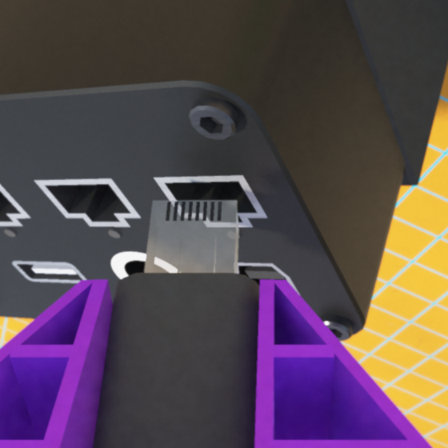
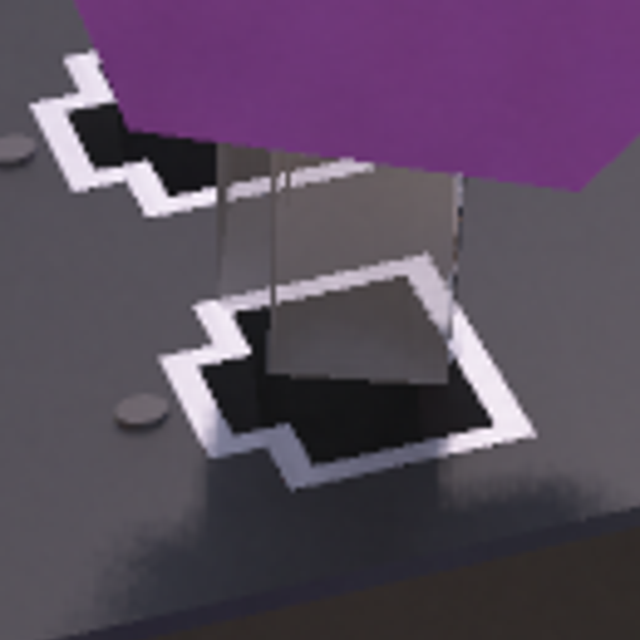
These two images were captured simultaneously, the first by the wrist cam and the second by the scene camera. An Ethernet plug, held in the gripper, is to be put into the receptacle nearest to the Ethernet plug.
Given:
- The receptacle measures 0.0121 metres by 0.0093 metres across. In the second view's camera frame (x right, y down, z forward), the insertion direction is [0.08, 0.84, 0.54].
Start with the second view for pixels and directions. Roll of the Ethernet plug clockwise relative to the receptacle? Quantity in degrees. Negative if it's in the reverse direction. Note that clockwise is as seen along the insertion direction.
20.2
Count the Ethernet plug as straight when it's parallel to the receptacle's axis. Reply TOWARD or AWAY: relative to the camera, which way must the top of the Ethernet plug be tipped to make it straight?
AWAY
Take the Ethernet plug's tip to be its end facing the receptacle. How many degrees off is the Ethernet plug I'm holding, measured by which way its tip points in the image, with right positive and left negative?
-4.9°
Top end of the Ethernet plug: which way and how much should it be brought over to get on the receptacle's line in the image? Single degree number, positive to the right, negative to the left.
-4.9°
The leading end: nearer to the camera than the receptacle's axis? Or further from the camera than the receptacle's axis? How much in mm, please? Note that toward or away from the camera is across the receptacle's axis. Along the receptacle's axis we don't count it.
further, 0.8 mm
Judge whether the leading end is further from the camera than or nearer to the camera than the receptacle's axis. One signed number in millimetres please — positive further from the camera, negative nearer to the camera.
0.8
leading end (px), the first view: (196, 215)
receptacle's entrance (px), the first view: (210, 197)
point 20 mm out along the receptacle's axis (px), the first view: (165, 316)
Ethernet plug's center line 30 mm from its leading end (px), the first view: (182, 401)
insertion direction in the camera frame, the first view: [0.27, -0.83, 0.49]
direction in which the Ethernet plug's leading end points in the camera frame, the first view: [0.00, -0.79, 0.61]
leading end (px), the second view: (368, 271)
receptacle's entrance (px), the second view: (360, 369)
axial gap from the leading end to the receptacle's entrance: 3.8 mm
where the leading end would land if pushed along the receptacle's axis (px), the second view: (377, 357)
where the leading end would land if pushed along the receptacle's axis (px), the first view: (204, 194)
